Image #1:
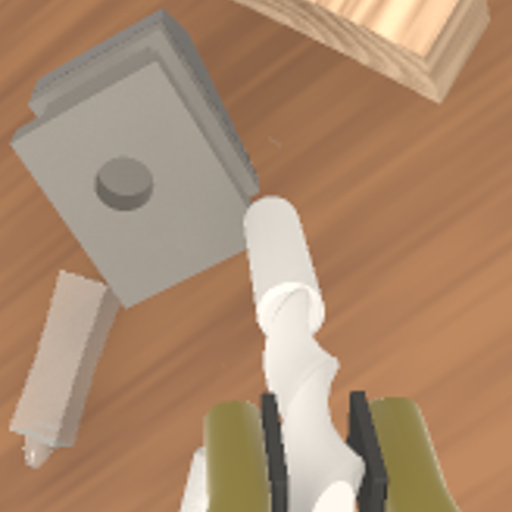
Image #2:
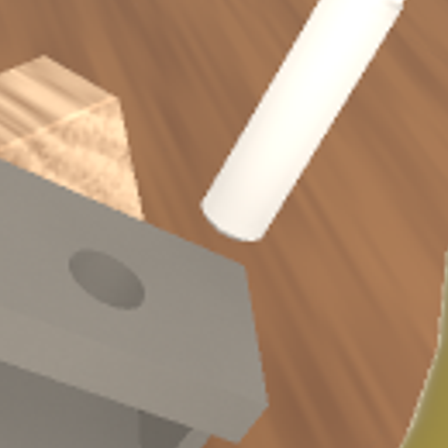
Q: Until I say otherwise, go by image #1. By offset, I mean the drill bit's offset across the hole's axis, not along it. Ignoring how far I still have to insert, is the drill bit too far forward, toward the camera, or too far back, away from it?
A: It's too far back.

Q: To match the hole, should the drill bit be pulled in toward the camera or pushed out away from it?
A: Pulled in

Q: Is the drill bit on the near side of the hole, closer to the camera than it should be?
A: No

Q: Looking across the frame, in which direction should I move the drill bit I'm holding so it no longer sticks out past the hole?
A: To the left.

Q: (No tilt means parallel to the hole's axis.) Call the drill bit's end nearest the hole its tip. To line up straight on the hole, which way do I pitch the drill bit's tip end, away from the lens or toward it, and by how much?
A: Toward the lens, 5°

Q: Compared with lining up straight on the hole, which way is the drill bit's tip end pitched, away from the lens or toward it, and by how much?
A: Away from the lens, 5°
